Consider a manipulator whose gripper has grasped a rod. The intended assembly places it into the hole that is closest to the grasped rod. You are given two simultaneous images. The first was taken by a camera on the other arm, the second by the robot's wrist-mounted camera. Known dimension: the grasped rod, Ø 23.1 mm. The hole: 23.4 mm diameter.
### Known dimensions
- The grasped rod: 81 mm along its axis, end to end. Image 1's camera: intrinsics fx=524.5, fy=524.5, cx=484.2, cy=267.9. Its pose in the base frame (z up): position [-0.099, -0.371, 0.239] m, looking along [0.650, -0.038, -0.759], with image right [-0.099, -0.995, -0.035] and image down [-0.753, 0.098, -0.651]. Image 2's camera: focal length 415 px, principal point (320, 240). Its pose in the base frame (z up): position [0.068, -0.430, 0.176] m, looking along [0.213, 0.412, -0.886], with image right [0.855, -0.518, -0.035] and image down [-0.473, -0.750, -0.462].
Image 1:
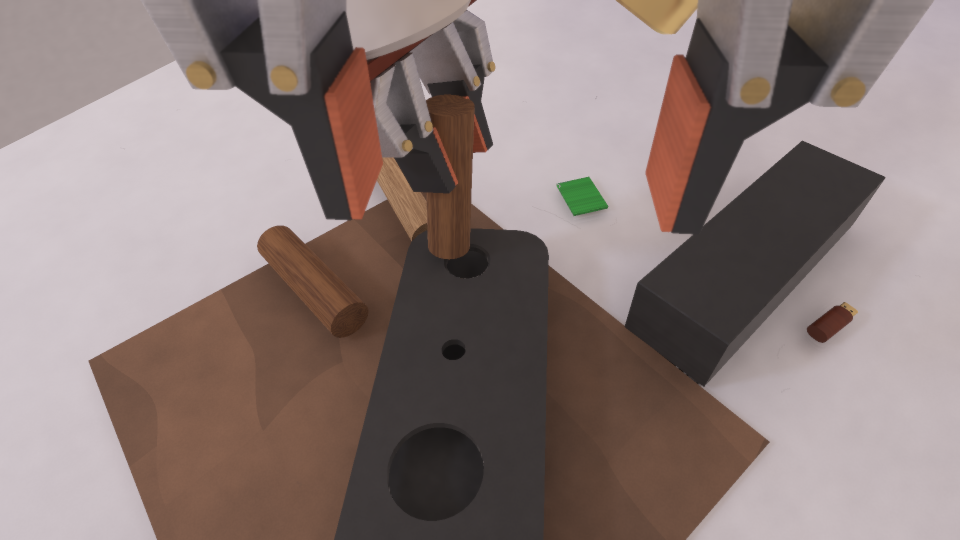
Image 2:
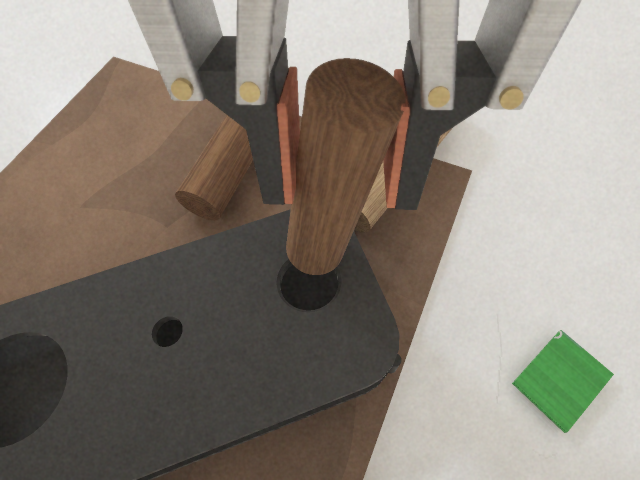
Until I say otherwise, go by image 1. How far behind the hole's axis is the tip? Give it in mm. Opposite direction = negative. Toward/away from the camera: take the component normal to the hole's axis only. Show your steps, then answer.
Image 1: tip at (448, 245), hole at (467, 260)
Image 2: tip at (314, 248), hole at (308, 281)
Let g be the gap along the axis, d the offset away from image 1's camera, and s the offset to the right in image 1
s ≈ -9.1 mm
In image 1 it looks 9.1 mm out along the axis: 0.66 g + 0.75 d + 0.02 s = 9.1
In image 2 it looks 4.4 mm across the axis (right is positive): 0.92 d + 0.39 s = 4.4
Solving: g = 4.2 mm, d = 8.6 mm
=> 8.6

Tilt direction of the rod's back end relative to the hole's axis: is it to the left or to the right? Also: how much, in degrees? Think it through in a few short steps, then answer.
Tip at (448, 245)
50 mm back along its center line: (448, 166)
If it were straight, that would be at (439, 174)
The difference has a component of 9.8 px to the right
At about 2.07 px/mm, that's 9.8 / 2.07 = 4.7 mm
Its back end leans asin(4.7 / 50) = 5° that way, so its tip points to the left
=> 5 degrees right

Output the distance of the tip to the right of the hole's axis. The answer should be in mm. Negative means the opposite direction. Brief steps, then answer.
Tip at (448, 245), hole at (467, 260)
Gap along the axis ≈ 4.3 mm
Pushed straight in, it lands at (449, 251)
Its miss has a component of 16.4 px to the left
Scale that way ≈ 1.81 px/mm
Offset = 16.4 / 1.81 = 9.1 mm
=> -9.1

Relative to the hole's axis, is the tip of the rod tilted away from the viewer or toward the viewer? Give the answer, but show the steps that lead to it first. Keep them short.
Tip at (448, 245)
50 mm back along its center line: (448, 166)
If it were straight, that would be at (439, 174)
The difference has a component of 8.5 px away from the viewer
At about 1.31 px/mm, that's 8.5 / 1.31 = 6.5 mm
Its back end leans asin(6.5 / 50) = 7° that way, so its tip points toward the viewer
=> toward

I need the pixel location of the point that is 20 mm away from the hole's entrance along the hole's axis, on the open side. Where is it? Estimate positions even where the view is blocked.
(464, 235)

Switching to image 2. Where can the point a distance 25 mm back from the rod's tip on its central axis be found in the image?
(323, 217)

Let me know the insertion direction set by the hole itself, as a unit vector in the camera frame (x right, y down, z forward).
[0.04, 0.46, 0.89]

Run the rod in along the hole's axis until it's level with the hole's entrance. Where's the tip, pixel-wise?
(315, 252)

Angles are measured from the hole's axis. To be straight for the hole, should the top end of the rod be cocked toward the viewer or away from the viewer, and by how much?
Away from the viewer, 2°

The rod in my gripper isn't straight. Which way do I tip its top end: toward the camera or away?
Away from the camera.
